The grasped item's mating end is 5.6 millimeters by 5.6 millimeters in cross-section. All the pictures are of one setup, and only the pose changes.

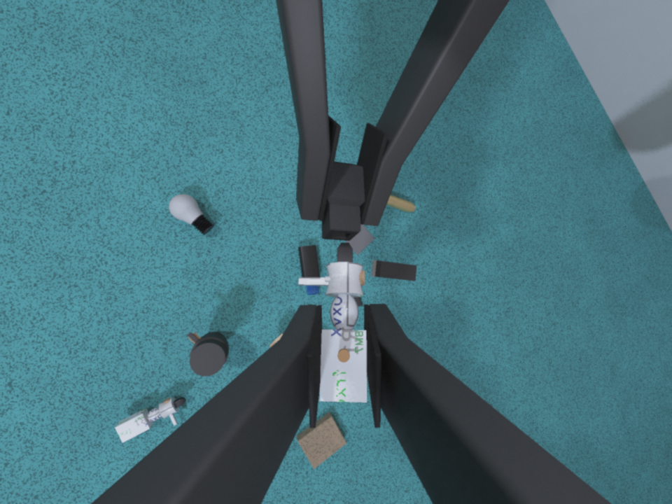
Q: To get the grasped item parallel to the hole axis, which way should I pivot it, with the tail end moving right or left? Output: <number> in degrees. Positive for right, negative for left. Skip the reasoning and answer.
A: 3
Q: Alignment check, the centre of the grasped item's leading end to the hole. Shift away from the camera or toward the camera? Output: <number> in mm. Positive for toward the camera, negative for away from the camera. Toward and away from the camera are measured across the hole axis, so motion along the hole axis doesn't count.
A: -0.2
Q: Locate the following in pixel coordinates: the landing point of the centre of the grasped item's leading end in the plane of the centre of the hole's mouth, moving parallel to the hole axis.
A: (344, 235)

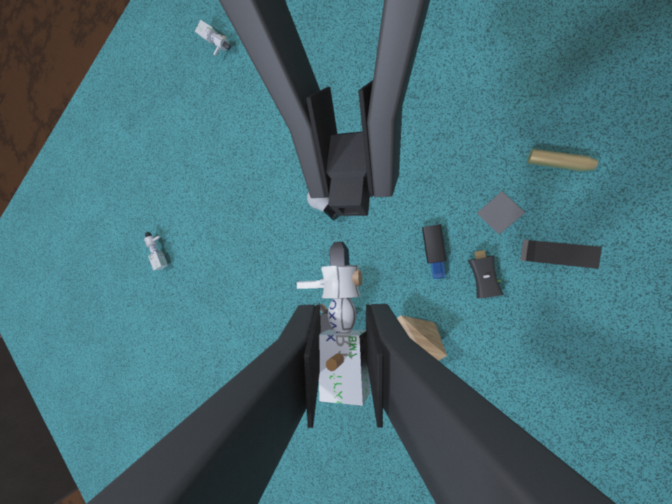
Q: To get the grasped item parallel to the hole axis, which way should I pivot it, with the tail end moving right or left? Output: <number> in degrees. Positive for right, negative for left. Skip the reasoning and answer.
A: -9
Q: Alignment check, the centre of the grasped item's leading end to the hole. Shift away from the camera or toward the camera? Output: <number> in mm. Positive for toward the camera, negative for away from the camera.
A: 0.4
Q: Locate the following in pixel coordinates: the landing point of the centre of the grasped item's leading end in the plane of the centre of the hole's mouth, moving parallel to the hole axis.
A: (342, 210)

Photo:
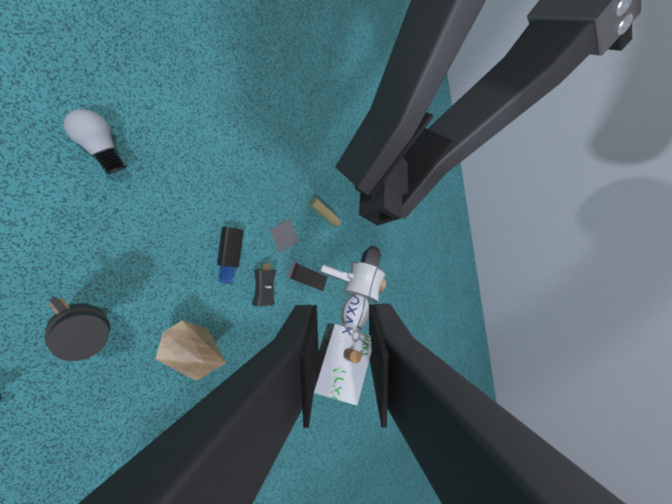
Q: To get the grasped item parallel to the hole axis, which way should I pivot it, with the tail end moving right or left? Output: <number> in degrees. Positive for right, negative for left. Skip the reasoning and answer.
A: 13
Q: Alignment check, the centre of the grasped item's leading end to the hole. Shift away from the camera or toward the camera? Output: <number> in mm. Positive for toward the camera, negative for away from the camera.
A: 1.5
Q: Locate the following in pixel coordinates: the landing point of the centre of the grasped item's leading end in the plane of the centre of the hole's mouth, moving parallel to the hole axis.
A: (375, 218)

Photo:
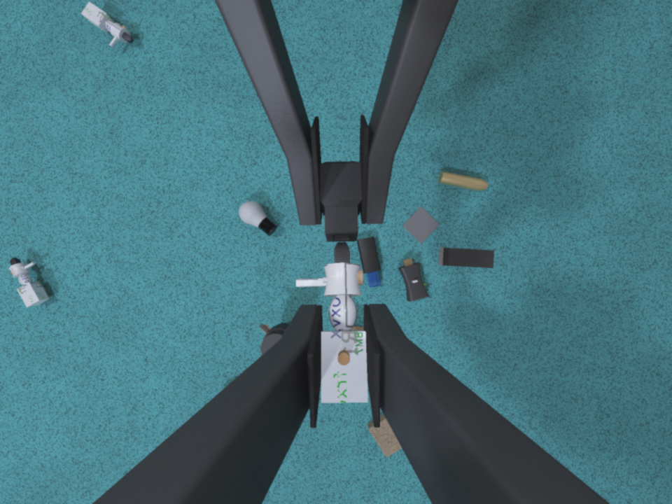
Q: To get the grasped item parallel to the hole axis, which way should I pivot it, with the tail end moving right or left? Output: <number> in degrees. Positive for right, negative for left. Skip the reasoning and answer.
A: 0
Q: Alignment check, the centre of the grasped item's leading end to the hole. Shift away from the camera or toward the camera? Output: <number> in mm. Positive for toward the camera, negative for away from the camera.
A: 0.0
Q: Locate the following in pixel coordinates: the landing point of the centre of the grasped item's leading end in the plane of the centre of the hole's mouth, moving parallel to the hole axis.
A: (341, 237)

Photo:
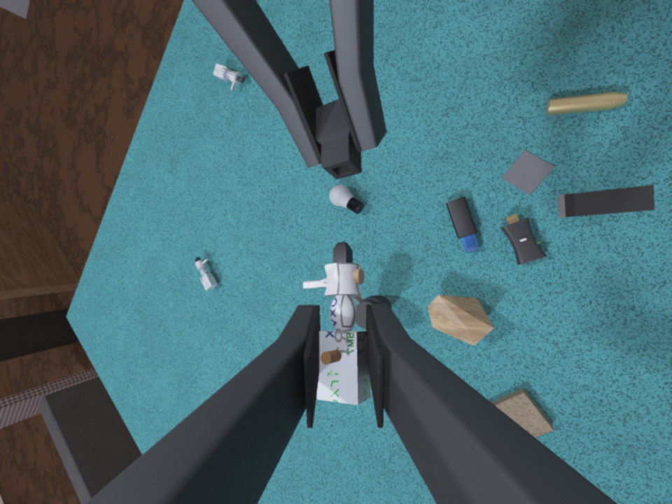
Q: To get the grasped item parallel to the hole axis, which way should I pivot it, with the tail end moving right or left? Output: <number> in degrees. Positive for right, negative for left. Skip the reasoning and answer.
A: 0
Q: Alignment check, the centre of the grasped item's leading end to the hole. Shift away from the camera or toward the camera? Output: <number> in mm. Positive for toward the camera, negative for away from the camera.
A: 0.1
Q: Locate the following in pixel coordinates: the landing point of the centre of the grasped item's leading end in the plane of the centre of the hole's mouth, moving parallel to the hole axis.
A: (341, 170)

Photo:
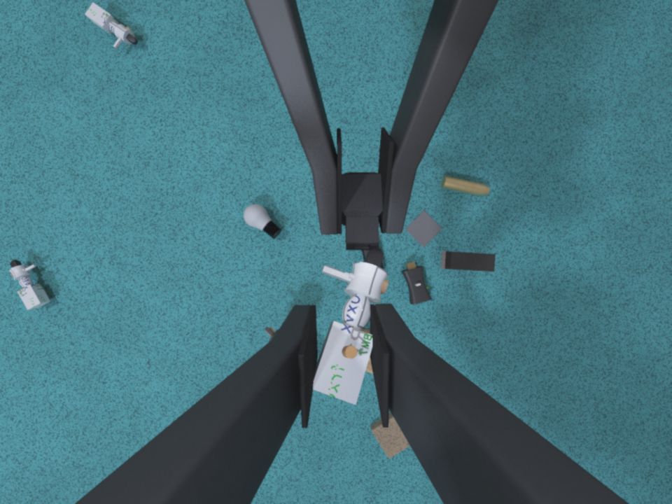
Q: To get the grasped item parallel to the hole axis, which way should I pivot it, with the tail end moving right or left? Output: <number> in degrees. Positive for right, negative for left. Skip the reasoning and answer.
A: 19
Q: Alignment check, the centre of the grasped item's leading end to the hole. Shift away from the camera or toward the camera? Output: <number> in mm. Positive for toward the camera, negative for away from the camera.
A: 1.3
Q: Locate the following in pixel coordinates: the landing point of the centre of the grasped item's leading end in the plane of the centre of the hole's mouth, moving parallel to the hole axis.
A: (376, 247)

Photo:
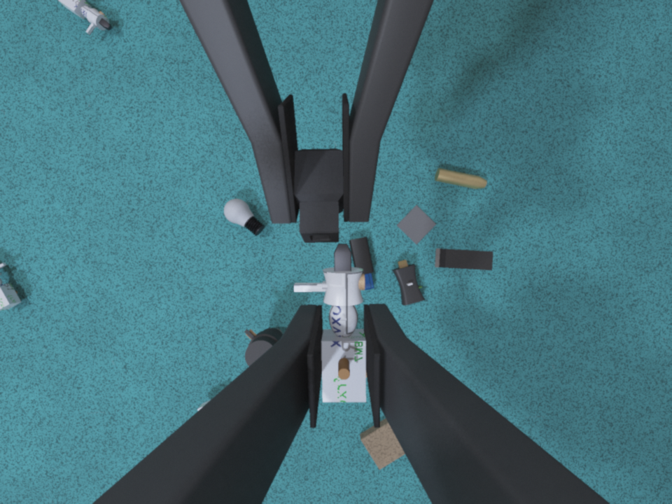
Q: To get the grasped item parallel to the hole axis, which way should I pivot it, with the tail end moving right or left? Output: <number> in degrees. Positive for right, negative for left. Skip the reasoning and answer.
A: 0
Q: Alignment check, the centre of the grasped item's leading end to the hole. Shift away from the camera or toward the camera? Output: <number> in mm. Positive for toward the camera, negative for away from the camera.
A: 4.9
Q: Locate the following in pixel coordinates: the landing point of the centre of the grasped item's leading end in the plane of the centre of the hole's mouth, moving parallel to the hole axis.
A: (342, 241)

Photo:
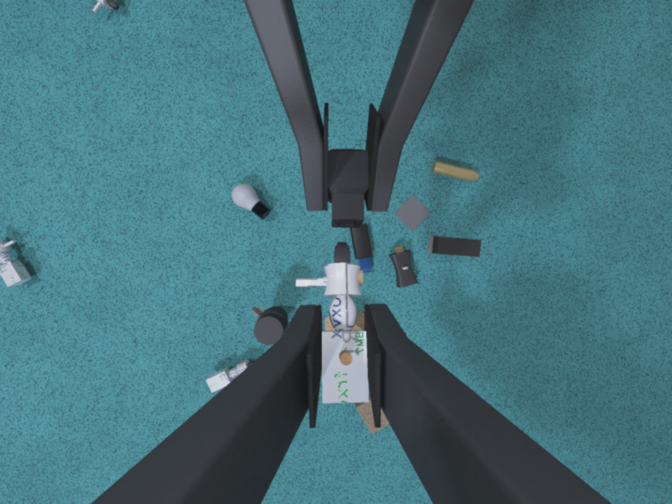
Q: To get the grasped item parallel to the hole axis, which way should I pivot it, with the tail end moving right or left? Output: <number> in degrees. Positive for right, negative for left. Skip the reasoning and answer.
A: -1
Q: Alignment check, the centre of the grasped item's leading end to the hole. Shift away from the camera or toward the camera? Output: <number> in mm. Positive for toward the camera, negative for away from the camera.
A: -2.6
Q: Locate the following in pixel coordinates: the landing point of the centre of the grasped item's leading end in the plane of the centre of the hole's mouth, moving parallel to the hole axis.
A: (341, 222)
